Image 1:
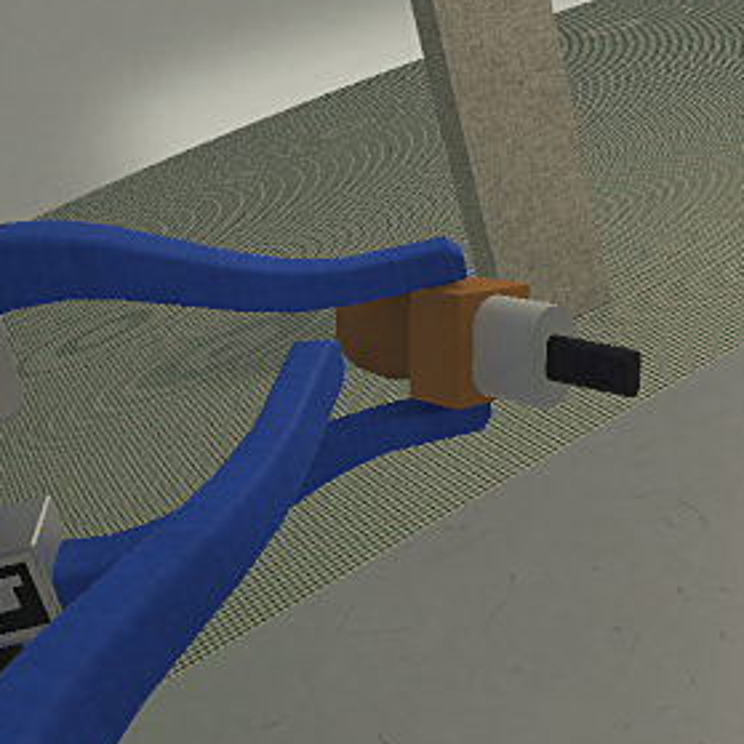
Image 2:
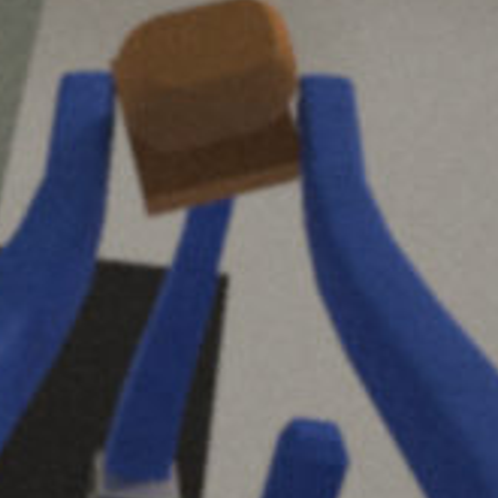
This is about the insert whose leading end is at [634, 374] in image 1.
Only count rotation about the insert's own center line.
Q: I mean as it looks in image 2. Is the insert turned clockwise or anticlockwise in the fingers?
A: anticlockwise
